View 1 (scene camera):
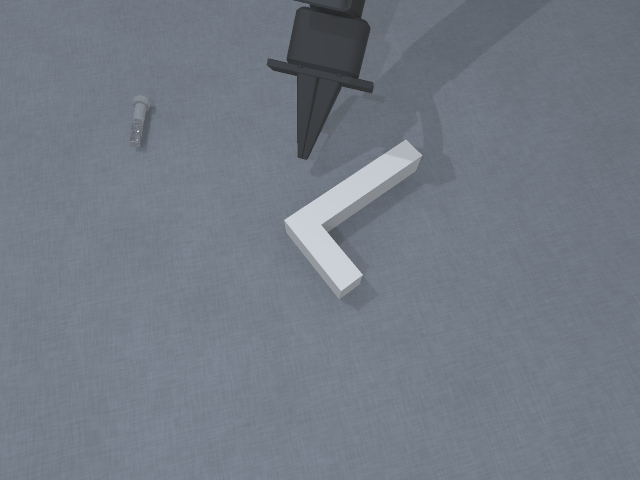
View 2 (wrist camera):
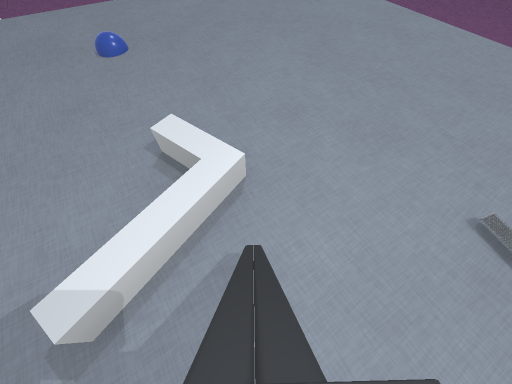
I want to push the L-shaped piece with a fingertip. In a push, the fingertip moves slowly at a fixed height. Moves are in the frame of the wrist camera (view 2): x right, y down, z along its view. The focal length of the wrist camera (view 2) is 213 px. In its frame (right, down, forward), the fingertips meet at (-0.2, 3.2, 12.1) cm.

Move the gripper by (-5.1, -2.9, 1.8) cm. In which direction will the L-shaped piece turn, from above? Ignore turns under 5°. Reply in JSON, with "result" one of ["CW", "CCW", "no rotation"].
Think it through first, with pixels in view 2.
The push goes from (253, 247) to (176, 196).
In view 2, it goes mostly left.
The center of mass is at (175, 198). Projected to the push's height, it's at (172, 193).
The push's line passes through the center of mass.
Pushing left, through the center of mass, slides it with almost no turn.
Answer: {"result": "no rotation"}

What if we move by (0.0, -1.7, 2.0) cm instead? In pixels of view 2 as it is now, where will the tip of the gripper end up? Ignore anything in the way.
(252, 214)

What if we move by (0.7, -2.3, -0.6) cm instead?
(266, 208)

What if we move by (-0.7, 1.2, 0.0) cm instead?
(241, 269)
